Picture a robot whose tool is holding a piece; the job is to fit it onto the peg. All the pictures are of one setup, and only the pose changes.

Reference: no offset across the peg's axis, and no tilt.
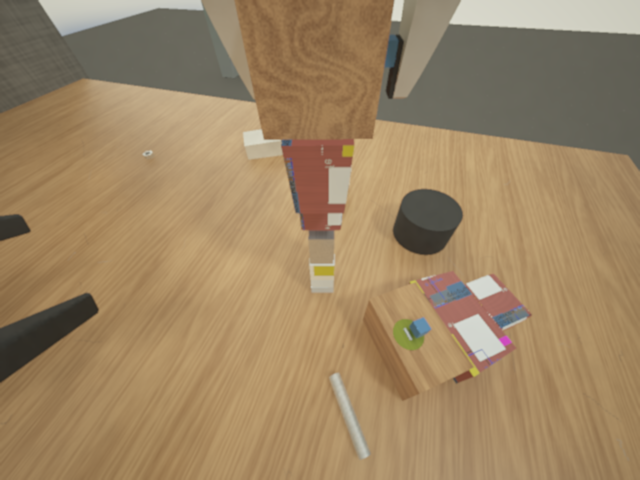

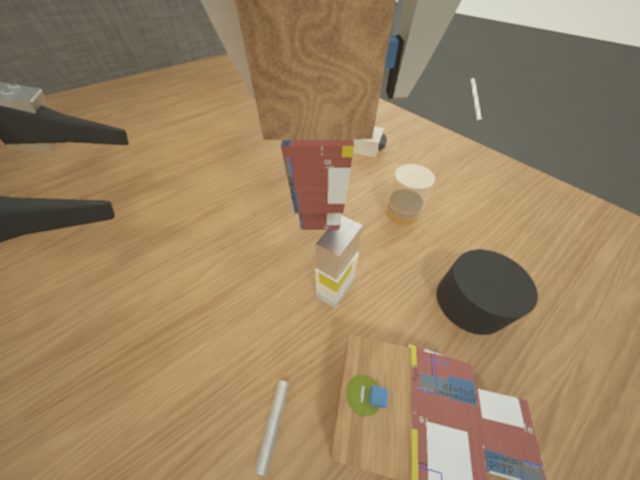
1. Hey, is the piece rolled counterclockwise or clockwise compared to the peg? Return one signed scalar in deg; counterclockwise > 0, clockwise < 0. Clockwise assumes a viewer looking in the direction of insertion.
33
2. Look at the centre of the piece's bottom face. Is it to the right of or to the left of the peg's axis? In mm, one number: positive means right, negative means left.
-11
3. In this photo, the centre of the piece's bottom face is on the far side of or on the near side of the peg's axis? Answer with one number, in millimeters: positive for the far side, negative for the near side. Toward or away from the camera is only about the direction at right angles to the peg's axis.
12
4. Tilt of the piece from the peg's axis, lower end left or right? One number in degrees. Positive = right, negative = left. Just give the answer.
0
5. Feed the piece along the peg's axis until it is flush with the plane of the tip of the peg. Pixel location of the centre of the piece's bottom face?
[320, 218]
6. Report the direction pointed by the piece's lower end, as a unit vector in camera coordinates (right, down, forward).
[0.01, 0.61, 0.79]
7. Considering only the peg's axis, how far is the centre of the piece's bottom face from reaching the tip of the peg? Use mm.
7 mm

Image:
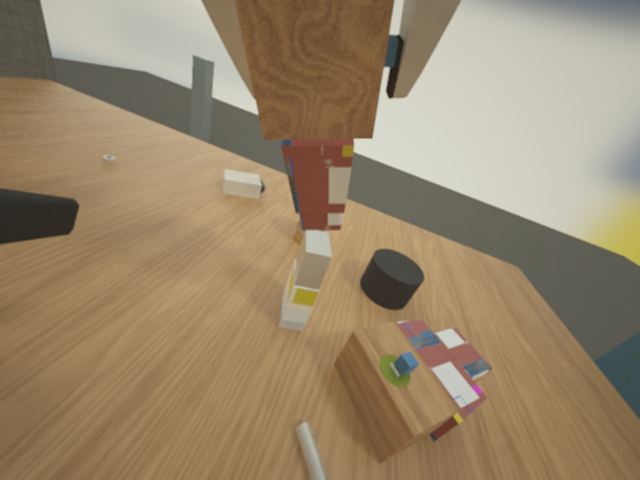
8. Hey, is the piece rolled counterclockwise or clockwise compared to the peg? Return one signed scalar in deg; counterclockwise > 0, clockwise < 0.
-1
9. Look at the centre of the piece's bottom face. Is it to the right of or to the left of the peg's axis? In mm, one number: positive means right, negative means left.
-4
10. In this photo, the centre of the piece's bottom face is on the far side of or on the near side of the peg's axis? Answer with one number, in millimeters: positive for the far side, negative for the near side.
2
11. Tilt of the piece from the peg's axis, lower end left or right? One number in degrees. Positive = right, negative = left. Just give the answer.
14
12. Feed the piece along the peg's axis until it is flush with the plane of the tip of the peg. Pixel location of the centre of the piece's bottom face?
[311, 237]
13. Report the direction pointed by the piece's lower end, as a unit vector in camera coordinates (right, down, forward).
[0.02, 0.62, 0.79]
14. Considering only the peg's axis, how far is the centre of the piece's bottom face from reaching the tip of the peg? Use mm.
19 mm

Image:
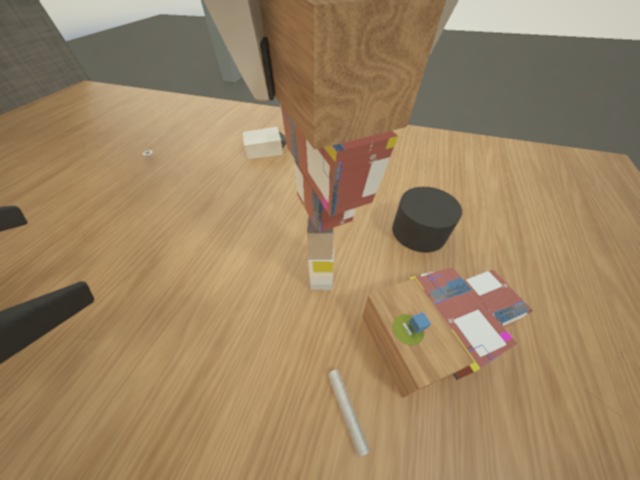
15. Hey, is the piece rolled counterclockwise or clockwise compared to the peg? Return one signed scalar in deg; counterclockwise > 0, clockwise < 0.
25
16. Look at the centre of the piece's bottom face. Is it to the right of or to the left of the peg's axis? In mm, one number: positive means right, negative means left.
2
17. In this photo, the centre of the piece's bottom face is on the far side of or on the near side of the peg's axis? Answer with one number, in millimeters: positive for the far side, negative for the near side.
-1
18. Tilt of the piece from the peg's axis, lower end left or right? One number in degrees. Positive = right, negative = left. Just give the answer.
-2
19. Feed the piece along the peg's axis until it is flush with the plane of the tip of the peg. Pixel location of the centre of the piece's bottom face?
[324, 218]
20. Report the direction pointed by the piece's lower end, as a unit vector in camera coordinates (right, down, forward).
[-0.02, 0.60, 0.80]
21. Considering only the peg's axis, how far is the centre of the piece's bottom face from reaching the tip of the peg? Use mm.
9 mm

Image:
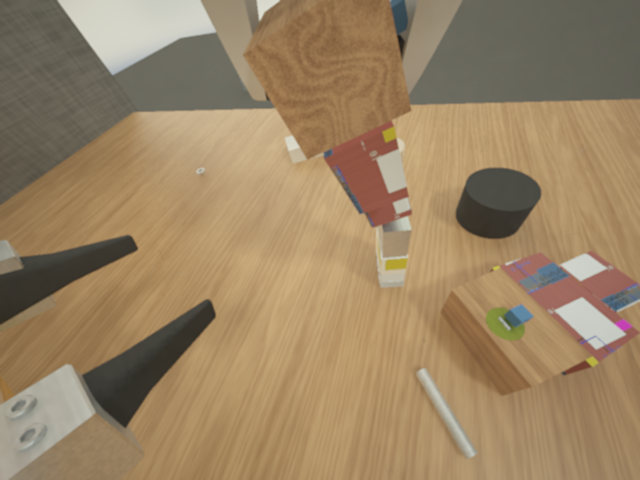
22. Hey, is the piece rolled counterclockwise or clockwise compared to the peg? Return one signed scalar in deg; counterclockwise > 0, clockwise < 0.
4
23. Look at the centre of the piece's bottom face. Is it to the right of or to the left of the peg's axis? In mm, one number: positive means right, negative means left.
-5
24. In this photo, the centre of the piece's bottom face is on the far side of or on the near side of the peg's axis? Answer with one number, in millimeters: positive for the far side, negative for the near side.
-2
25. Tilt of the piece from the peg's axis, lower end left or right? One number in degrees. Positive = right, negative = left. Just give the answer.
16
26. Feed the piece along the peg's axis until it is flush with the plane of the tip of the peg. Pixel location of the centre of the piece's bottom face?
[384, 216]
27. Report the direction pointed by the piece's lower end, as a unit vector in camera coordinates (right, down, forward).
[0.44, 0.55, 0.71]
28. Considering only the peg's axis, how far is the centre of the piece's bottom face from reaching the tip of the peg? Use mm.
12 mm

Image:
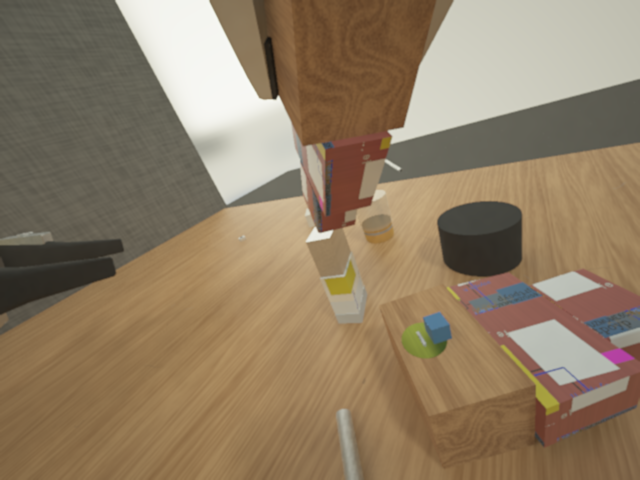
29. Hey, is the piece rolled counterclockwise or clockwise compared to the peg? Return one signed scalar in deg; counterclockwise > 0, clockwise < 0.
29
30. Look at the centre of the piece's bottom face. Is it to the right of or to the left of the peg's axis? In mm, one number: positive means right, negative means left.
7
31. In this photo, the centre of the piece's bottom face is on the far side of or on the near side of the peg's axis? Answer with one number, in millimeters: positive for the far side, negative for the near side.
-6
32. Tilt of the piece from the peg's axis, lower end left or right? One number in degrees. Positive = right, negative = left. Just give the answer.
-14
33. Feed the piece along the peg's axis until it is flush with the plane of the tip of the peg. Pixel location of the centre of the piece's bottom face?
[335, 229]
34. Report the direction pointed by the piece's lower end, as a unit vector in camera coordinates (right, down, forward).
[0.02, 0.62, 0.79]
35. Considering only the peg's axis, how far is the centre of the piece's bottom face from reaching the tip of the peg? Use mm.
13 mm

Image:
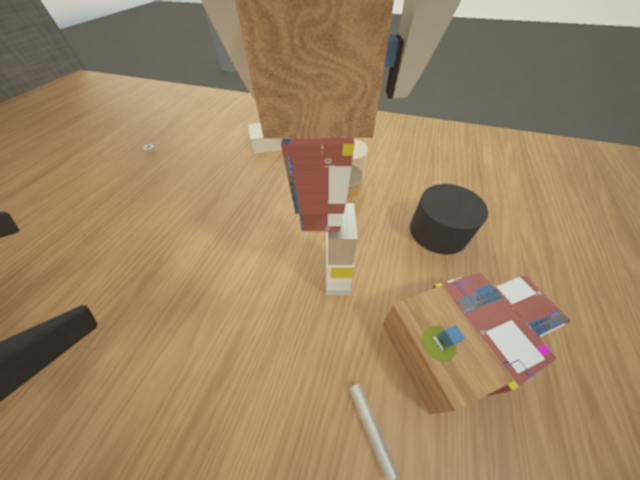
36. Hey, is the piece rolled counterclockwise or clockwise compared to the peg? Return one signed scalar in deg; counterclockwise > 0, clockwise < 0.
0
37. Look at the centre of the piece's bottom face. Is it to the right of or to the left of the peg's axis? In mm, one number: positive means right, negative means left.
-11
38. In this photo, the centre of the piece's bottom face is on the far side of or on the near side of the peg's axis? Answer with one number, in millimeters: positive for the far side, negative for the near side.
6
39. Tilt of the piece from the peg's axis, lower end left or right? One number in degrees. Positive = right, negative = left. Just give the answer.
0
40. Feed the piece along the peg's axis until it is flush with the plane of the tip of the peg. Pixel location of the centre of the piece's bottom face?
[321, 211]
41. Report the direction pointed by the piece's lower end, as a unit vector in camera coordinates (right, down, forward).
[0.02, 0.63, 0.78]
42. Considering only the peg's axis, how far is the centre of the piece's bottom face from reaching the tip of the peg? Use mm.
1 mm

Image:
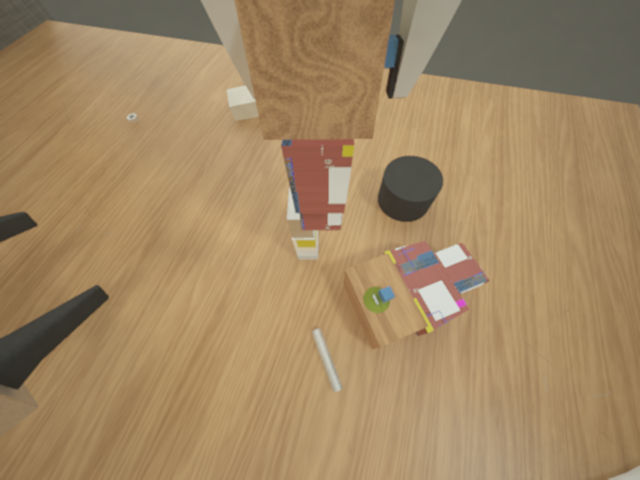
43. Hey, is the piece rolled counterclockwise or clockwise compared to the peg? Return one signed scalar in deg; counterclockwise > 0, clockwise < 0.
0
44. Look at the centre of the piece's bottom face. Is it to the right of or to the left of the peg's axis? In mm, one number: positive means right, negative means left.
12
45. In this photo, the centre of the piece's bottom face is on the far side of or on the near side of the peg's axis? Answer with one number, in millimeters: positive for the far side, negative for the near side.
-16
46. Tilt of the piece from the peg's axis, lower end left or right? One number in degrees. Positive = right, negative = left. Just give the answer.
-3
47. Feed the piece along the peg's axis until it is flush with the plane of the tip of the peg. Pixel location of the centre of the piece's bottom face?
[322, 221]
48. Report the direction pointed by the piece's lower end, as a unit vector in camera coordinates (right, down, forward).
[0.02, 0.62, 0.79]
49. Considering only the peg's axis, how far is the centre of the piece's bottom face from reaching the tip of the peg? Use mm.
13 mm
